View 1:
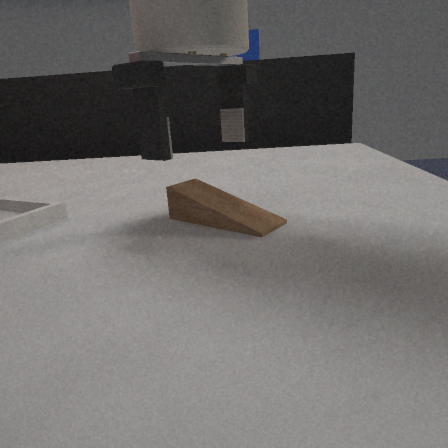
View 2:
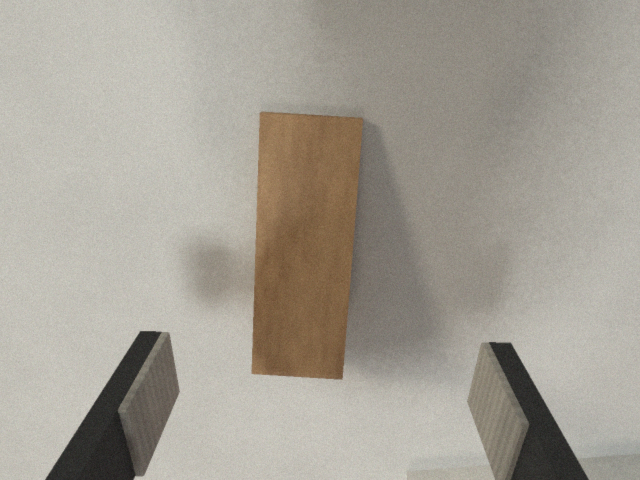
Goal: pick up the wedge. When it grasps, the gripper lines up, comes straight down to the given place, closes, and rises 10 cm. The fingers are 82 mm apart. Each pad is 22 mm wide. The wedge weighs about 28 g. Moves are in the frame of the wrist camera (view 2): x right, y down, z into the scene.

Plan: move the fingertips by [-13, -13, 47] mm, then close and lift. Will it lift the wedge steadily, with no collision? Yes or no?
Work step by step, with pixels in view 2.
Open fingertips: [184, 293] and [396, 300]
Their height above the table: 10 mm
Way in: clear.
The fingers overlap it by 15 mm from their tips.
Width at the pads: 34 mm
Once gripped, the pads press on it head-on.
Weight: about 28 g
Center of mass: [303, 276], 10 mm horizontally from the middle of where it's gripped
The pads can hold that.
Answer: Yes
